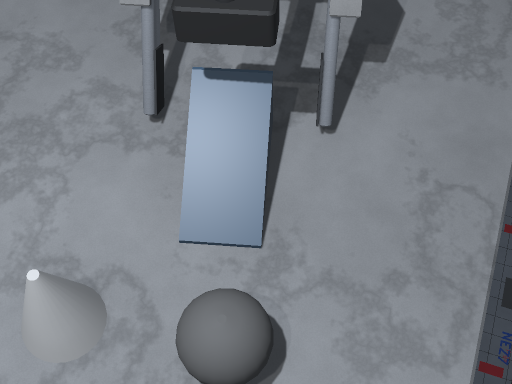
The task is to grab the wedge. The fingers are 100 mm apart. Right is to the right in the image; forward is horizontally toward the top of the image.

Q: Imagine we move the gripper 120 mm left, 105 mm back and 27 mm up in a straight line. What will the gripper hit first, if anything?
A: The wedge
